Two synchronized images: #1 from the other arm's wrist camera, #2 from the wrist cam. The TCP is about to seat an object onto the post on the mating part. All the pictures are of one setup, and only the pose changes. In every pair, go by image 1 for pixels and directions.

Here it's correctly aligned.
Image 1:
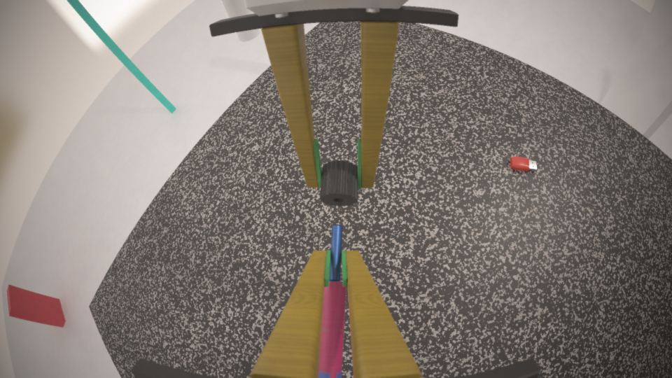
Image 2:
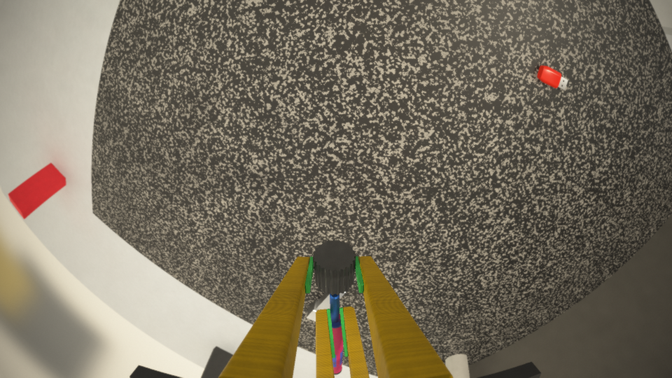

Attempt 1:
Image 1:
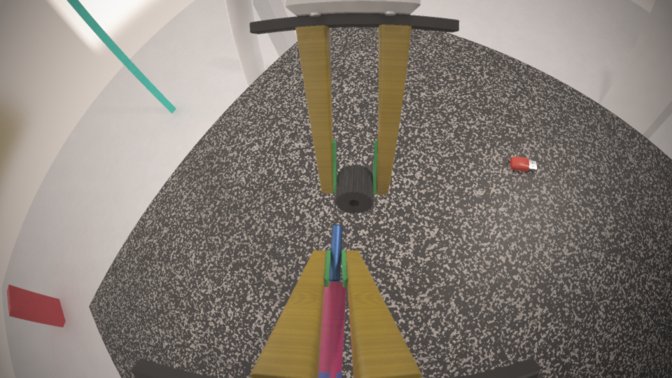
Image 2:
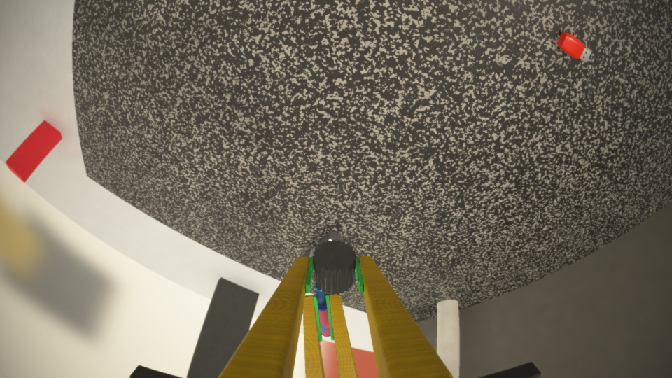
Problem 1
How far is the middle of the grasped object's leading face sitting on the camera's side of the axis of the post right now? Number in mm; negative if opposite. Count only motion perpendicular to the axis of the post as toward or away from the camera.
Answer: 1.1
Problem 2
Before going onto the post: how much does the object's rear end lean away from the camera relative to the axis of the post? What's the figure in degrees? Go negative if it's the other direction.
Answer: 16
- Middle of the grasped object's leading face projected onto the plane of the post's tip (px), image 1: [353, 225]
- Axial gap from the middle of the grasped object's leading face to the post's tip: 12.5 mm

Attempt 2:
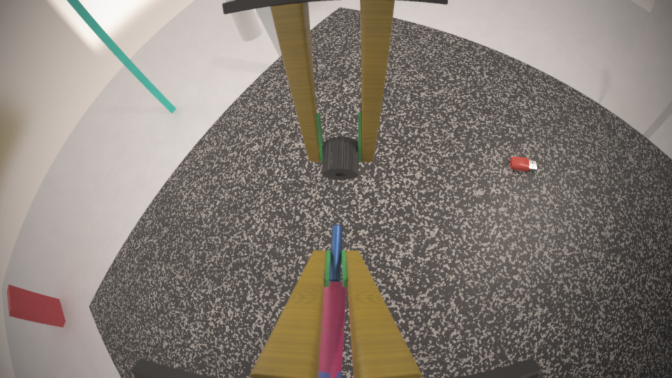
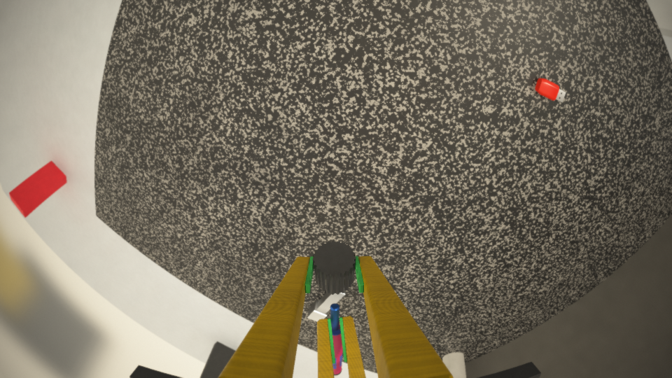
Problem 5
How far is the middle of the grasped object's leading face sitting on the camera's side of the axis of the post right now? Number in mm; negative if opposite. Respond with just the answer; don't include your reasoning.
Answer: -0.1
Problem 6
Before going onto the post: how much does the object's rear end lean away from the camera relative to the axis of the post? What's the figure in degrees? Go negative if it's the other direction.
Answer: -6
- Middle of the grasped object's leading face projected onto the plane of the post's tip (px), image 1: [337, 225]
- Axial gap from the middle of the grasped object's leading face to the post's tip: 29.9 mm

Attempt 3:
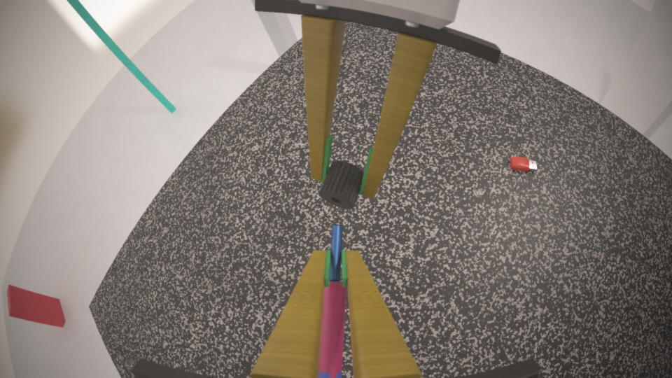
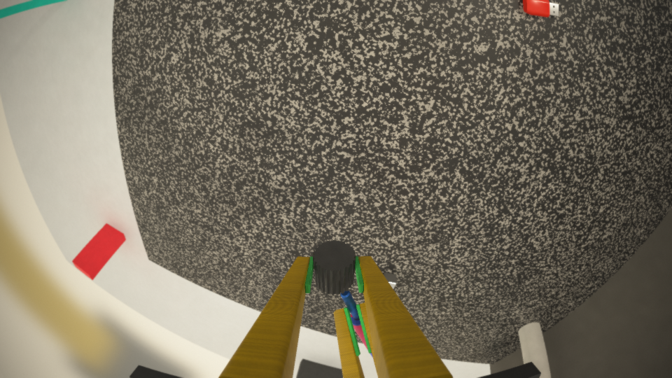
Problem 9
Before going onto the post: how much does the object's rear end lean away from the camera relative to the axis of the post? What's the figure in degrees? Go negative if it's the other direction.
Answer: -1
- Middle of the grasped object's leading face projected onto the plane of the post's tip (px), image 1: [334, 225]
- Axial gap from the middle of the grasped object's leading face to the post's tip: 14.1 mm

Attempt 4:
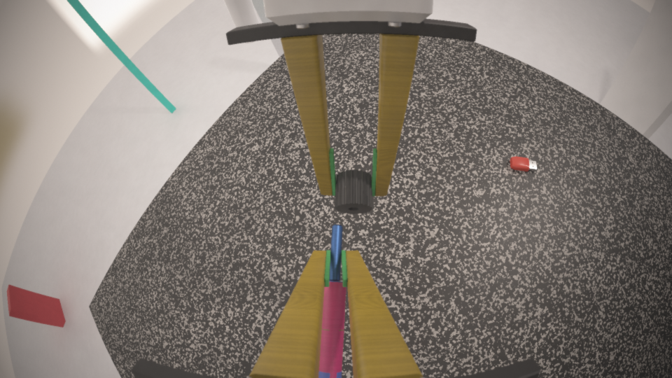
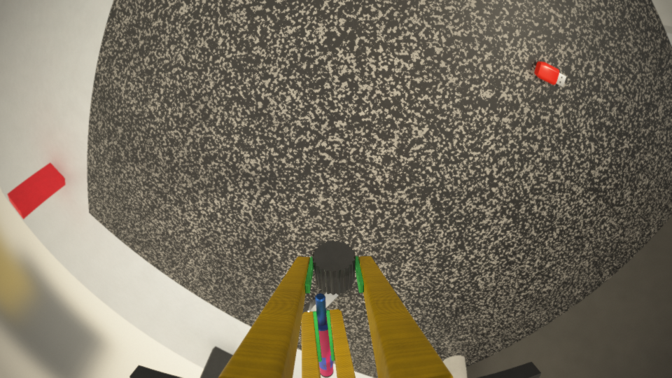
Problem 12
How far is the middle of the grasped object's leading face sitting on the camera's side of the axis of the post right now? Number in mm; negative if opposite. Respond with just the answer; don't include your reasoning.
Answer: -3.7
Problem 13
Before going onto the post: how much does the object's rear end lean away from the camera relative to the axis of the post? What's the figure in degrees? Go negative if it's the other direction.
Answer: -1
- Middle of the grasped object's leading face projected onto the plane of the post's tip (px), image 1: [353, 227]
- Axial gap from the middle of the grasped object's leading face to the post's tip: 10.8 mm
